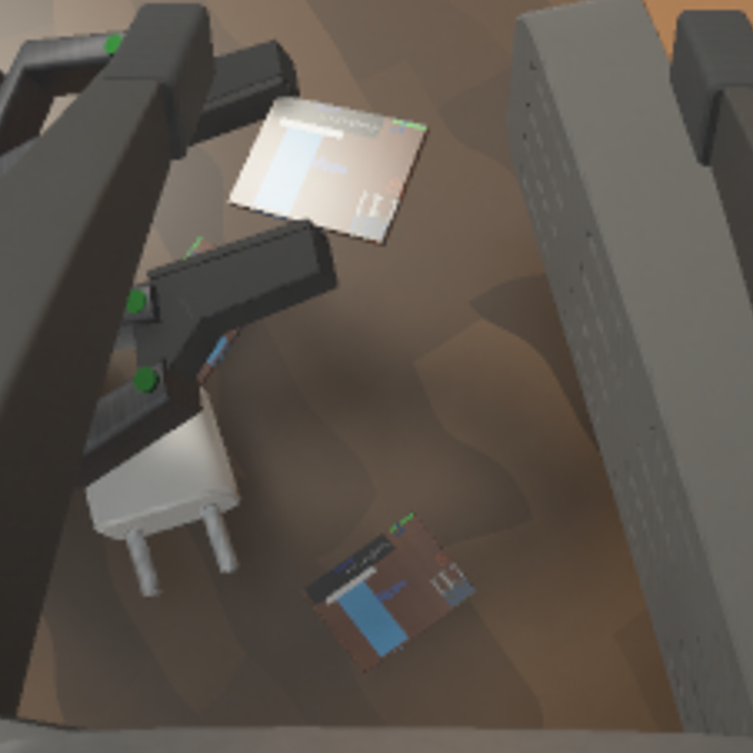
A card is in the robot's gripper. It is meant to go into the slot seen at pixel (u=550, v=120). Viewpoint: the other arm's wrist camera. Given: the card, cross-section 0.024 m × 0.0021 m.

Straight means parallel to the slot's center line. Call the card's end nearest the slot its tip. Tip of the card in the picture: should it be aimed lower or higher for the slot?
higher
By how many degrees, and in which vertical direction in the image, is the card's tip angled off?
23° down
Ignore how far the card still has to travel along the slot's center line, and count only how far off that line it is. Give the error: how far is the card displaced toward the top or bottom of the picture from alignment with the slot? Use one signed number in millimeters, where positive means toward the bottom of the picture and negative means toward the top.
+6 mm
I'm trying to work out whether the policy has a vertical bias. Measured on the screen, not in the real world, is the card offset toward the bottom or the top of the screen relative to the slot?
Bottom
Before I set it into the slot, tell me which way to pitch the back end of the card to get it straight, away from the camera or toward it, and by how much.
Toward the camera by 26°
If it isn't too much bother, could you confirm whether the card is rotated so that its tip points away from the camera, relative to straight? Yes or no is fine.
No
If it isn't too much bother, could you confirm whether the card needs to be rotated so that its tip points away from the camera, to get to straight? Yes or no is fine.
Yes
